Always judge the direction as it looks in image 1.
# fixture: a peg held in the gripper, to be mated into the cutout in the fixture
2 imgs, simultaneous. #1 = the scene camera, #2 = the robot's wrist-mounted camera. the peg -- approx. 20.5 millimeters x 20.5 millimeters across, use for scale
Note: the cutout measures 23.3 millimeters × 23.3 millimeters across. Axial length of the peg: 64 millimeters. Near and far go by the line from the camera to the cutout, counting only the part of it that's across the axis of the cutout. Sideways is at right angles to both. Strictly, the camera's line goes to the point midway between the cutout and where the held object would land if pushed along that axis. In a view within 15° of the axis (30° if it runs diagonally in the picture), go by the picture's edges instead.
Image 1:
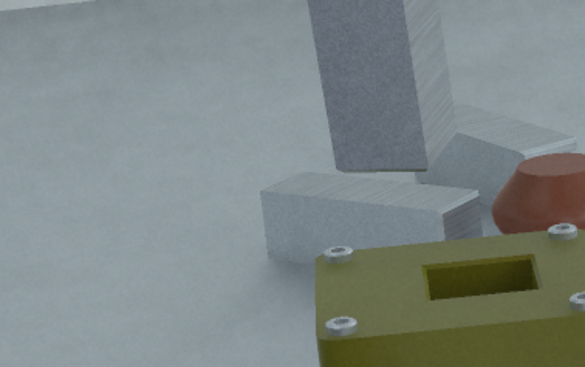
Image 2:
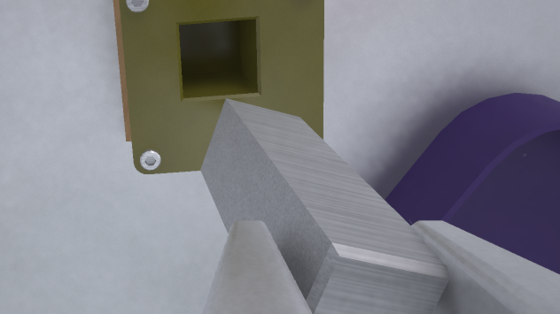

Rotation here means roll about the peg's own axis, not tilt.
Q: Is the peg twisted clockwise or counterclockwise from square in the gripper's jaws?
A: Clockwise

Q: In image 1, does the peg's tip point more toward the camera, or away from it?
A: Away

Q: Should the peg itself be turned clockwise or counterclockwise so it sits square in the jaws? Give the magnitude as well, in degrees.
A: Counterclockwise, 17°
